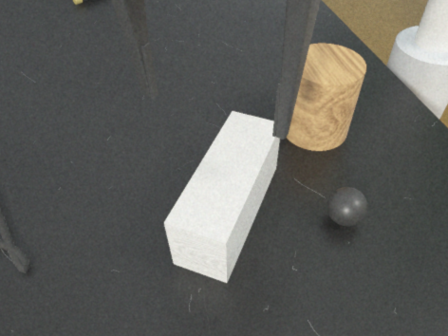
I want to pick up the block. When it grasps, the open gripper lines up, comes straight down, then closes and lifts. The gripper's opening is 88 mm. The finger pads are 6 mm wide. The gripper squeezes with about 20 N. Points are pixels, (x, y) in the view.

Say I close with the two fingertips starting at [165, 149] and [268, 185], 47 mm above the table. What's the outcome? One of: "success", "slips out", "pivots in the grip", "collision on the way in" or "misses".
success
